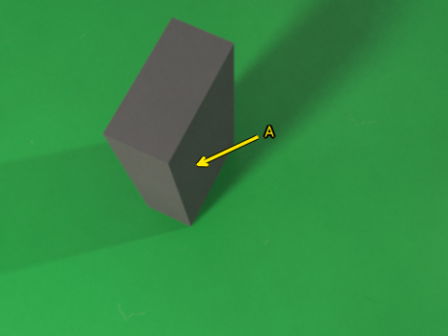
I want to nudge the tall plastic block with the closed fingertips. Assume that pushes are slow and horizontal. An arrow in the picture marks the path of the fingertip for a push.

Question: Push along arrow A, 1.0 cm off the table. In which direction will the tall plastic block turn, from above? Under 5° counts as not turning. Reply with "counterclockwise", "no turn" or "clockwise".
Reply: counterclockwise
